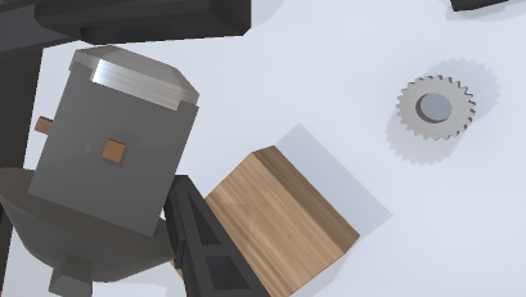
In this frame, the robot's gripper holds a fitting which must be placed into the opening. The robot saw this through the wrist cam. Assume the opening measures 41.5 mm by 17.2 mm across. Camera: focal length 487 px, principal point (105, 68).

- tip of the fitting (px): (144, 56)
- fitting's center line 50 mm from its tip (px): (83, 228)
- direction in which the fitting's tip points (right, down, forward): [0.34, -0.94, -0.02]
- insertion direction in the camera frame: [0.05, -0.99, 0.15]
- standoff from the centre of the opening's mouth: 6.4 mm
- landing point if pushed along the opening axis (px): (145, 33)
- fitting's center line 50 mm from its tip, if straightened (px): (136, 248)
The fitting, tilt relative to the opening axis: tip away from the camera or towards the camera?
towards
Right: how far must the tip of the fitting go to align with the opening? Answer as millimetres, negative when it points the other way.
-2.2
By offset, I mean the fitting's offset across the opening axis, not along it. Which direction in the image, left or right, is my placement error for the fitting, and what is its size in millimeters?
Right, 2.2 mm
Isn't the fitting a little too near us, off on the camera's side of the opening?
No
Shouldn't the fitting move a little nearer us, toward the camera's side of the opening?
Yes
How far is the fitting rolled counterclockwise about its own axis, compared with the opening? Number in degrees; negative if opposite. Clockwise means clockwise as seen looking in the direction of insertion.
-33.7
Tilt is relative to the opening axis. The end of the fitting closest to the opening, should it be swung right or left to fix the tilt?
It should be swung left.
